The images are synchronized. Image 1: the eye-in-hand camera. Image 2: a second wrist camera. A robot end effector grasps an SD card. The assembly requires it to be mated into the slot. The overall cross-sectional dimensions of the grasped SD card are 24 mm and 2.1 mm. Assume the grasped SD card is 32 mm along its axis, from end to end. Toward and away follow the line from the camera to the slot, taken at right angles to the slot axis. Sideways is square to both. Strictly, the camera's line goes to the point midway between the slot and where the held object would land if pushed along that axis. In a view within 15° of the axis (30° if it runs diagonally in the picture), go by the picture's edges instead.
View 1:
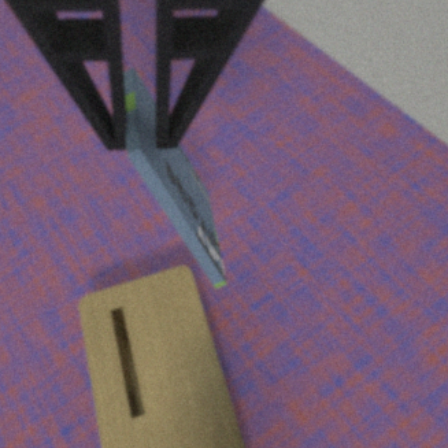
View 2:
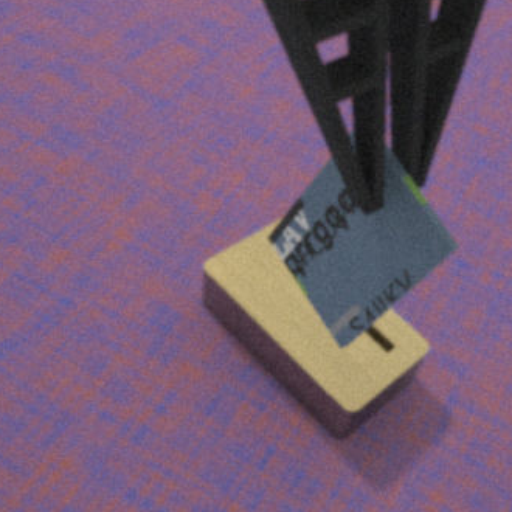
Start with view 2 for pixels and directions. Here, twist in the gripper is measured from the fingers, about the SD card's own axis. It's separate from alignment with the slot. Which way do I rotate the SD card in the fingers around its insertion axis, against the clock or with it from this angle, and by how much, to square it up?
With the clock, 2°

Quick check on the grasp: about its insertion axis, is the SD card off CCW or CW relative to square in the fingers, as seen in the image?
CCW

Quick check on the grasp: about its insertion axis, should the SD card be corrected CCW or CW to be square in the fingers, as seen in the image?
CW

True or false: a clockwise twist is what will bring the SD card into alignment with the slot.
False

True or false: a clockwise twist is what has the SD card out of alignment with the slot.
True

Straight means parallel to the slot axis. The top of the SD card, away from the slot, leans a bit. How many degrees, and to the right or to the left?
20° to the right

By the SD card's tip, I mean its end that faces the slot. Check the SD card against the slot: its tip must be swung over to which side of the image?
Right

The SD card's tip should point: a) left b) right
b

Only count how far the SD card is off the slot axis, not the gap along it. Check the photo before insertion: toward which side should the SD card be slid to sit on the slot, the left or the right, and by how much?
The right, 10.3 mm

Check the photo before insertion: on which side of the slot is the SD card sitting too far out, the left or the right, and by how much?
The left, 10.3 mm

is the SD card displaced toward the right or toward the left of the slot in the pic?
toward the left

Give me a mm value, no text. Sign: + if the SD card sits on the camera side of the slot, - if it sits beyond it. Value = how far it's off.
22.3

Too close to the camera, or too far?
Too close.
